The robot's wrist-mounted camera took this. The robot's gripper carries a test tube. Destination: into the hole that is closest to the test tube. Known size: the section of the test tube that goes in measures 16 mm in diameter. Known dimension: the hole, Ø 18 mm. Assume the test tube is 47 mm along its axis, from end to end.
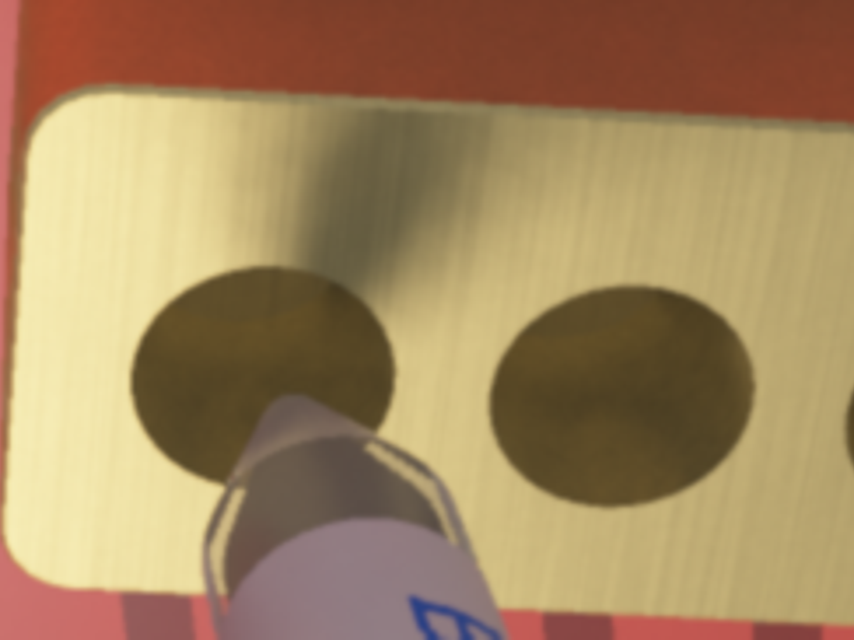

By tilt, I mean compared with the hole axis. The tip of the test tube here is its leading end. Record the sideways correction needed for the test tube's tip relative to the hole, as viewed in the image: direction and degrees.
Right, 5°

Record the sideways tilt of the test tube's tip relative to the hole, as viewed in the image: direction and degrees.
Left, 5°

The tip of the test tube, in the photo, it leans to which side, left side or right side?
left

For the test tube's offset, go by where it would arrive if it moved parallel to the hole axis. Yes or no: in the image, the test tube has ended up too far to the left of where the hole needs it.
No

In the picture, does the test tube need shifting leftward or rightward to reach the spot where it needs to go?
It needs shifting leftward.

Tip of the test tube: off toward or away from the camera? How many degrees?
Away, 3°

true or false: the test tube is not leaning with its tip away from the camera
false
